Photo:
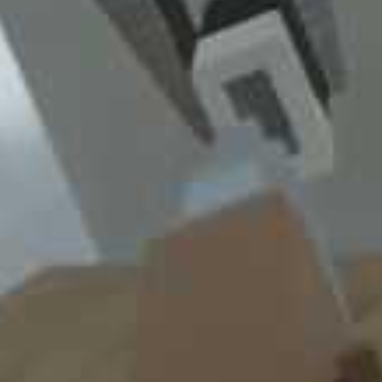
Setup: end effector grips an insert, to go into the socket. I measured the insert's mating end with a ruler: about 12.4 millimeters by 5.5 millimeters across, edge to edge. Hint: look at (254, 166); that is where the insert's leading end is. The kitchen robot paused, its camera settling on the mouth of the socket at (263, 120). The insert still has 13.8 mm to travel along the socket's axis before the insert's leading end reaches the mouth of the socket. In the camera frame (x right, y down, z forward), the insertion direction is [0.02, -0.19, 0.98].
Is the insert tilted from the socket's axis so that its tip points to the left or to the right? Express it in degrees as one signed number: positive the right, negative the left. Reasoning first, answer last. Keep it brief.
Tip at (254, 166)
30 mm back along its center line: (260, 290)
If it were straight, that would be at (249, 294)
The difference has a component of 10.7 px to the right
At about 10.46 px/mm, that's 10.7 / 10.46 = 1.0 mm
Its back end leans asin(1.0 / 30) = 2° that way, so its tip points to the left
Answer: -2
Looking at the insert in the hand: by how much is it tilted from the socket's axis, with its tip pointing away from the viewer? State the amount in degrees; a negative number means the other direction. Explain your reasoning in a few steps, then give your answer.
If it were straight, the insert would be seen about 23° from end-on
It's seen about 23° from end-on
Its back end leans 23 - 23 = 0°
Answer: 0
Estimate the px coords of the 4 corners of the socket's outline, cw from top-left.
(222, 85), (265, 68), (303, 154), (260, 171)
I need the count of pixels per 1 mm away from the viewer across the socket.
7.1
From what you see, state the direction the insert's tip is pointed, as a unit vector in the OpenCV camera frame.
[-0.01, -0.18, 0.98]
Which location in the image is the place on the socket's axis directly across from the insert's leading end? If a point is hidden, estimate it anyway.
(262, 162)
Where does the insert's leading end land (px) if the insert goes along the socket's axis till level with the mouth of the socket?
(256, 124)
